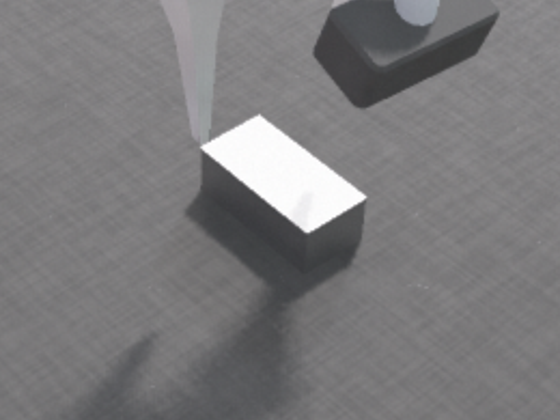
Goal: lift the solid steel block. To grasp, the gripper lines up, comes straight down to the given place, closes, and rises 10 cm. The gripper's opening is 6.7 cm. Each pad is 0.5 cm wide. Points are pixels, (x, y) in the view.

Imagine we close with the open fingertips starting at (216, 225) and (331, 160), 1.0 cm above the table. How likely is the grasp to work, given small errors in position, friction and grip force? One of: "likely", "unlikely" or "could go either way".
likely
